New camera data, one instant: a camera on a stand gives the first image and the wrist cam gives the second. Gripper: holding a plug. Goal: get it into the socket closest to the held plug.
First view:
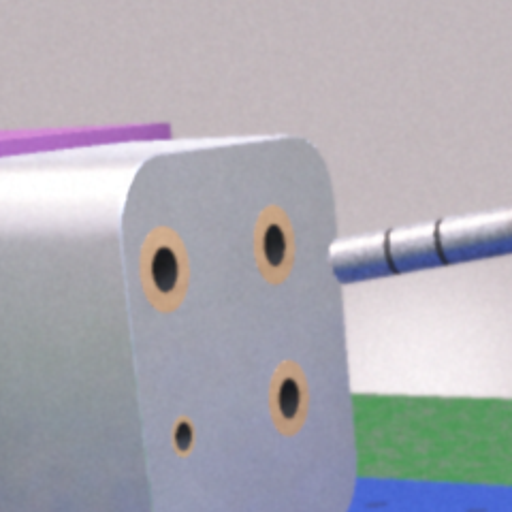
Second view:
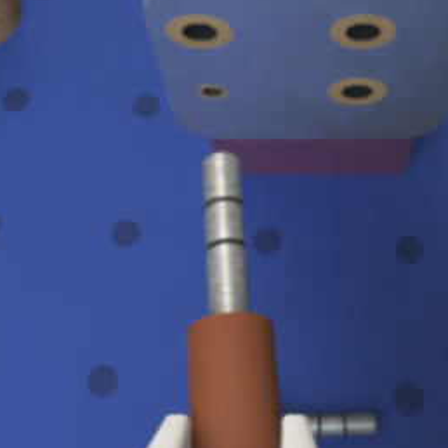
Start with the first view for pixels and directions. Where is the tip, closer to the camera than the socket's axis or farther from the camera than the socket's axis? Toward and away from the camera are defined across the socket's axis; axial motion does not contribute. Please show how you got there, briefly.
The first view: tip at (334, 263), socket at (164, 269)
The second view: tip at (221, 158), socket at (199, 32)
Let g be the gap along the axis, d the offset away from the first view's camera, and s the offset downward in the first view
s ≈ -0.6 mm
In the first view it looks 23.4 mm out along the axis: 0.82 g + 0.57 d = 23.4
In the second view it looks 5.0 mm across the axis (right is positive): 1.0 d + 0.02 s = 5.0
Solving: g = 25.1 mm, d = 5.0 mm
Answer: farther
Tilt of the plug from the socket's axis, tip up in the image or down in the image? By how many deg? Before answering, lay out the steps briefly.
Tip at (334, 263)
20 mm back along its center line: (466, 238)
If it were straight, that would be at (463, 261)
The difference has a component of 23.4 px up in the image
At about 7.51 px/mm, that's 23.4 / 7.51 = 3.1 mm
Its tail end leans asin(3.1 / 20) = 9° that way, so its tip points down in the image
Answer: 9° down
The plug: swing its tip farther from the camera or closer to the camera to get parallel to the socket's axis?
farther
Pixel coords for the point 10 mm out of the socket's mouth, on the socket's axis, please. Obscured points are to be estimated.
(223, 269)
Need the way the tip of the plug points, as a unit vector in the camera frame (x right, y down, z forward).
[-0.93, 0.10, 0.35]
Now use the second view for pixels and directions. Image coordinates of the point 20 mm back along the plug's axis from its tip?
(227, 267)
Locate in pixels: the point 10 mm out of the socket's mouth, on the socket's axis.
(196, 80)
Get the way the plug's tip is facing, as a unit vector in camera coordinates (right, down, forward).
[-0.11, -0.80, 0.59]
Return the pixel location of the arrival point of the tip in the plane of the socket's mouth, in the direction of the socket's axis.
(227, 32)
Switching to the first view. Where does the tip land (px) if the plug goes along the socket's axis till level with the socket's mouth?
(184, 264)
